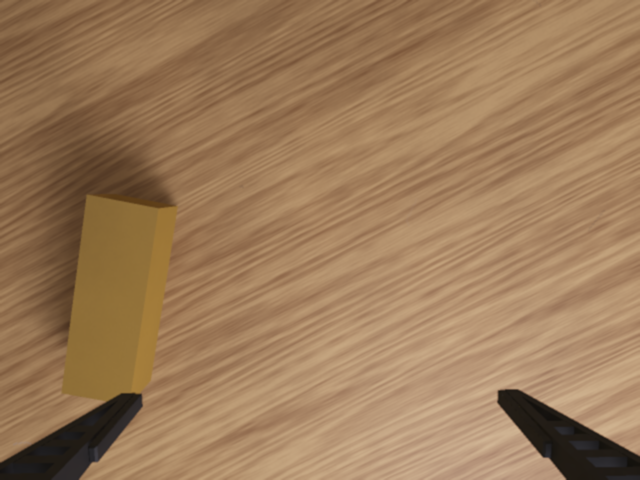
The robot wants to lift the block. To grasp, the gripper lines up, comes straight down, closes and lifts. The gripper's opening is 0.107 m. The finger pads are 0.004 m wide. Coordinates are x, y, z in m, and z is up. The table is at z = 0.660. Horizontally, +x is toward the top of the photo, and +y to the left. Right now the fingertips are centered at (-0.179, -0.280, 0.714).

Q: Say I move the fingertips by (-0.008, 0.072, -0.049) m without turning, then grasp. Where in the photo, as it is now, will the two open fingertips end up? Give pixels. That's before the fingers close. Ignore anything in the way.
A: (19, 361) and (274, 358)

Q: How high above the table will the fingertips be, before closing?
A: 0.005 m

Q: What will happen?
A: It's held firmly, and lifts cleanly.

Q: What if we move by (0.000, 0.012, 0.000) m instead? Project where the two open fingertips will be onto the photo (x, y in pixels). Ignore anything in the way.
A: (102, 399) and (456, 396)

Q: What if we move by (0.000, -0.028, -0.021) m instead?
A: (248, 369) and (550, 366)

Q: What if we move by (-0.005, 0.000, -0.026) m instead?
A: (173, 377) and (466, 374)

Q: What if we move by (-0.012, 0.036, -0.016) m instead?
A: (60, 409) and (372, 406)
